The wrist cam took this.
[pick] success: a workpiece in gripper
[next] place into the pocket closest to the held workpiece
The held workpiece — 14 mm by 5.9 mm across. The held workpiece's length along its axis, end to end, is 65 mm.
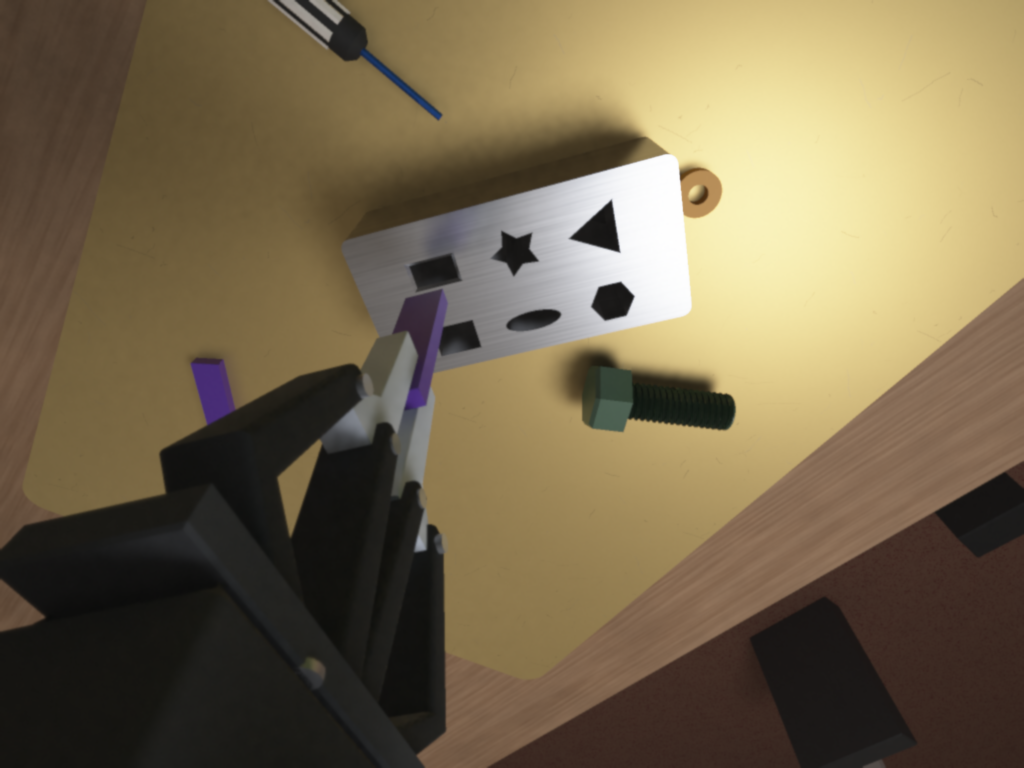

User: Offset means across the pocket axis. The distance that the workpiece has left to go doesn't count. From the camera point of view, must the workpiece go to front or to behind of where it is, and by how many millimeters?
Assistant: To behind, 0.7 mm
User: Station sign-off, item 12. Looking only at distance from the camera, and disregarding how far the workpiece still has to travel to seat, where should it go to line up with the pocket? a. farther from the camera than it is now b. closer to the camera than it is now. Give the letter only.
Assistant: a
